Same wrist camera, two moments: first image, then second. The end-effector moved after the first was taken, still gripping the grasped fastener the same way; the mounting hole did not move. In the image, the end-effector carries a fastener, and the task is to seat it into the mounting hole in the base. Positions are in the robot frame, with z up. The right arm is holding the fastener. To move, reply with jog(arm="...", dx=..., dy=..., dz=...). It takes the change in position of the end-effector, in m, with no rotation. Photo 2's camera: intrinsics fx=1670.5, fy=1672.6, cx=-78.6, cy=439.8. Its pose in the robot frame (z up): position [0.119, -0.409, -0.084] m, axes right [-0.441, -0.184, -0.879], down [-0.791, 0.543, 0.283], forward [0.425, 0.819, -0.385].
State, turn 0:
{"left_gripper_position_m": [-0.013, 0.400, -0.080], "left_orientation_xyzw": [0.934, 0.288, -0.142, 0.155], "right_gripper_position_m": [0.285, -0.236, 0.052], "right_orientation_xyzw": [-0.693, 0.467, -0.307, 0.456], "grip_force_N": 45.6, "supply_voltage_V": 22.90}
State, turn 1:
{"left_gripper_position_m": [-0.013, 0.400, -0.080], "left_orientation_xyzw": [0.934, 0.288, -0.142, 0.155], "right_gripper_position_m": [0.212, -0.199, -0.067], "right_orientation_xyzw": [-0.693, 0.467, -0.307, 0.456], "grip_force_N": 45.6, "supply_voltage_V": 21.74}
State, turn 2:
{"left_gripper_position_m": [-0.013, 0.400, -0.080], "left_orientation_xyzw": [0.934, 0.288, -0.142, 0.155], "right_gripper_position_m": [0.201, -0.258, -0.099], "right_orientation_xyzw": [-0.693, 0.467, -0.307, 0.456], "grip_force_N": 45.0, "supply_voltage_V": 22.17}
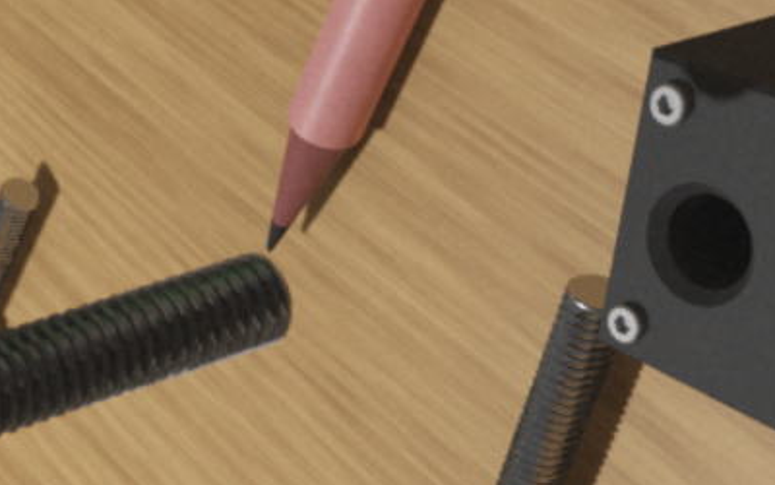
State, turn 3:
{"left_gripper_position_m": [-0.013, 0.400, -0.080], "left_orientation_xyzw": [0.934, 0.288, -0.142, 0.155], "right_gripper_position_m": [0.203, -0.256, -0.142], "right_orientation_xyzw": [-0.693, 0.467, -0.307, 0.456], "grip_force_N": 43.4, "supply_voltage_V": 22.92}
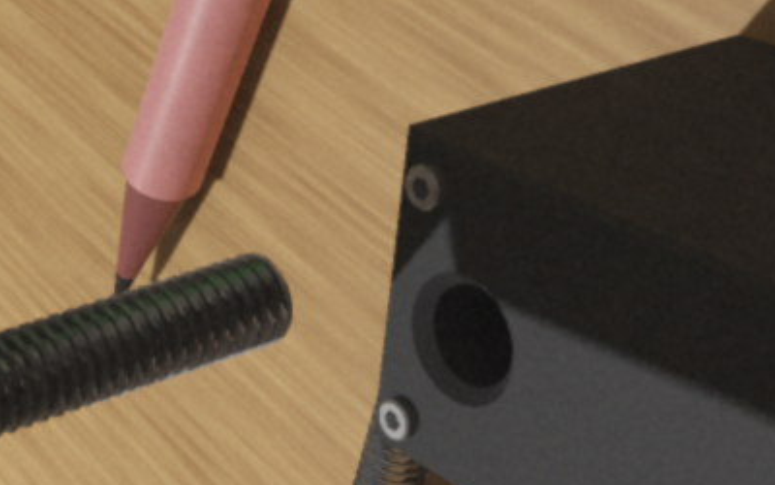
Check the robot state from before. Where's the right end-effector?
[0.203, -0.256, -0.142]
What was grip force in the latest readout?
43.4 N
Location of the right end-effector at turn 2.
[0.201, -0.258, -0.099]
